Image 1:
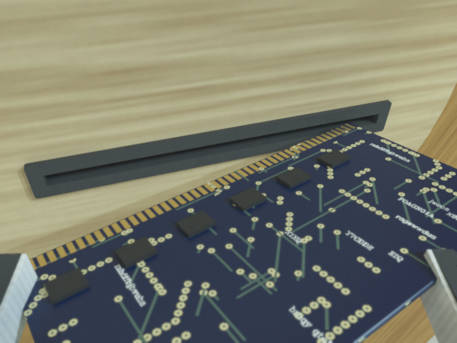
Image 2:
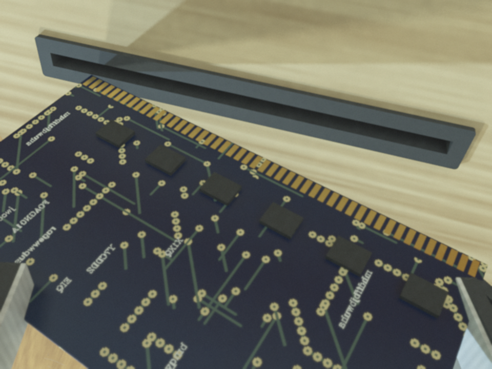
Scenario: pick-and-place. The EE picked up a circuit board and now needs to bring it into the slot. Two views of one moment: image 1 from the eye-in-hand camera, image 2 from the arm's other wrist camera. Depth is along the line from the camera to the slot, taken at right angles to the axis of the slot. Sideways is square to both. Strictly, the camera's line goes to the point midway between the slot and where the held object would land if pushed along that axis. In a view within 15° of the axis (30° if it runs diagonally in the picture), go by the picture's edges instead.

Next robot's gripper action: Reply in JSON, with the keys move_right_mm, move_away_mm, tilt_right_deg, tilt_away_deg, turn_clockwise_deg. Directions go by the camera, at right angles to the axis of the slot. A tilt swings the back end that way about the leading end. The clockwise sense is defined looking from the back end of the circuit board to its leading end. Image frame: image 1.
{"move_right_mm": 7.6, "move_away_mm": 5.5, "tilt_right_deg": -19, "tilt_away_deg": 4, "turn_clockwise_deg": 0}

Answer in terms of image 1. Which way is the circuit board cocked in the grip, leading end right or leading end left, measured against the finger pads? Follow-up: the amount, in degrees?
33.1 degrees left
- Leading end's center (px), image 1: (213, 182)
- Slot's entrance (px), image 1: (228, 146)
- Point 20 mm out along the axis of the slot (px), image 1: (252, 193)
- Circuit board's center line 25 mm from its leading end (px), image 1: (279, 233)
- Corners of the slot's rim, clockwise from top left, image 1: (45, 175), (377, 114), (374, 123), (49, 185)
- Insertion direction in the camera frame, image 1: [-0.31, -0.63, 0.71]
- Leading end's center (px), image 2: (258, 156)
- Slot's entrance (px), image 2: (238, 101)
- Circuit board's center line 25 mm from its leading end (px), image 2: (188, 239)
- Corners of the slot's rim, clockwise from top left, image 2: (52, 53), (450, 141), (444, 153), (55, 66)
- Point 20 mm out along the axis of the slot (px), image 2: (213, 149)
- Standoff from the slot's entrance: 15.8 mm
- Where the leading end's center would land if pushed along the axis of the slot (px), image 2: (274, 118)
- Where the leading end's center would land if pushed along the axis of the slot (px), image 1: (197, 145)

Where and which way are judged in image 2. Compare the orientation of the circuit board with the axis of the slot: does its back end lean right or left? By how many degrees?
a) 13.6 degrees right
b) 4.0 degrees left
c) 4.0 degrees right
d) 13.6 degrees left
d
